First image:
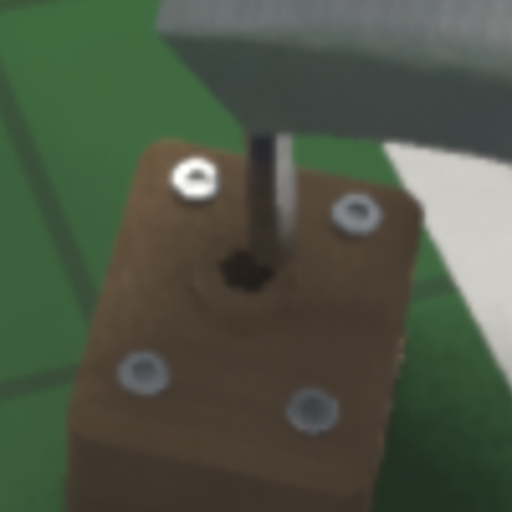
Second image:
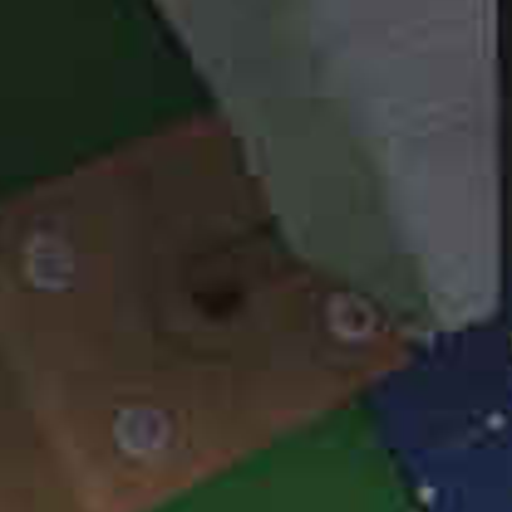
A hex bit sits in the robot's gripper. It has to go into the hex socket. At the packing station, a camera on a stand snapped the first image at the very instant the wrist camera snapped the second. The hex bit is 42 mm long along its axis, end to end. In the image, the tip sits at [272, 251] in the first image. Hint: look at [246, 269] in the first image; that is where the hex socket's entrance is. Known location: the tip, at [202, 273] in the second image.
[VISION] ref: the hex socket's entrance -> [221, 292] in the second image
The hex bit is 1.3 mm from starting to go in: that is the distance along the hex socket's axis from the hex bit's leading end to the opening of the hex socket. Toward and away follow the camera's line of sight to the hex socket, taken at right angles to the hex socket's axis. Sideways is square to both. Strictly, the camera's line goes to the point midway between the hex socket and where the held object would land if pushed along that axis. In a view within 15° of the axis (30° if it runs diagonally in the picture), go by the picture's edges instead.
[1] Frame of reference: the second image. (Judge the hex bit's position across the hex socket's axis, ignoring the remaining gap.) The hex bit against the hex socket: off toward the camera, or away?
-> toward the camera

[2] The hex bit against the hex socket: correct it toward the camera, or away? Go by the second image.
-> away

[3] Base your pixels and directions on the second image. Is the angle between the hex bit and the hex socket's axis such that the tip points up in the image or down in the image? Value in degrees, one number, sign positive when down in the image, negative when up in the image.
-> -5
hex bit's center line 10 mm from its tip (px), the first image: [269, 174]
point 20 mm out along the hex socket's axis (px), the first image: [261, 117]
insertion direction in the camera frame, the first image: [-0.02, 0.68, 0.73]
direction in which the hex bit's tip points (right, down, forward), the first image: [0.06, 0.71, 0.70]
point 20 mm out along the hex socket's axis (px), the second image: [366, 215]
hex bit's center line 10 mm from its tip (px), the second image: [273, 248]
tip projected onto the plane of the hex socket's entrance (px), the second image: [194, 277]
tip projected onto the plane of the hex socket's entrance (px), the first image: [271, 260]

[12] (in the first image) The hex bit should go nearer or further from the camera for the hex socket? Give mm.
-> Nearer, 1.1 mm.

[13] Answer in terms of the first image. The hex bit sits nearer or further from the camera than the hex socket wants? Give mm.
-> Further, 1.1 mm.
